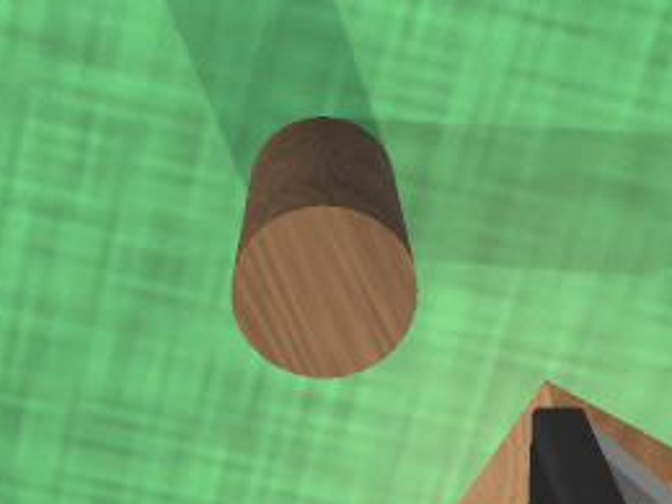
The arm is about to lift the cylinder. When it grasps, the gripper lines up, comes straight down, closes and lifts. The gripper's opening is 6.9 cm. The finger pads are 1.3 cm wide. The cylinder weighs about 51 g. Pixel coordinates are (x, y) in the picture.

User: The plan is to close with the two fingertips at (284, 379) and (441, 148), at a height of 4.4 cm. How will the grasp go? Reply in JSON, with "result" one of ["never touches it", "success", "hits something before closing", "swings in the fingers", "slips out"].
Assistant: {"result": "success"}
